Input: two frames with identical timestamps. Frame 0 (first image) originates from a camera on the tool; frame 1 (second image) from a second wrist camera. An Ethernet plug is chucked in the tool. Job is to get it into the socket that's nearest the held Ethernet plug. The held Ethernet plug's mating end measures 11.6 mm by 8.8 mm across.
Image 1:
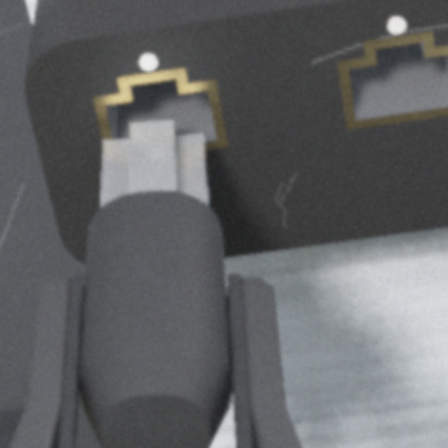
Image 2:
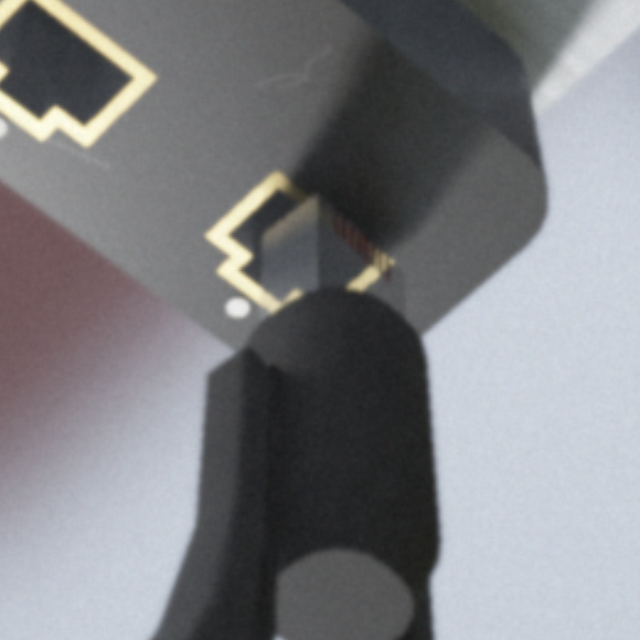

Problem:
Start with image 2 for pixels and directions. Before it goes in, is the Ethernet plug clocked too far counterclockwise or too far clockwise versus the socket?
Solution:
clockwise
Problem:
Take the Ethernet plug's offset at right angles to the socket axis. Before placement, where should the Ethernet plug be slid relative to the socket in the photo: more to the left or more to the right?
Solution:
It should be slid more to the left.
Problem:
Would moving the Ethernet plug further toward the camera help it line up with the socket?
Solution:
No
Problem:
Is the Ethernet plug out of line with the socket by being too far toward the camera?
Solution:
Yes
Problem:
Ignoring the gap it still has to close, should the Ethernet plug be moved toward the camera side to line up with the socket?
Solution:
No
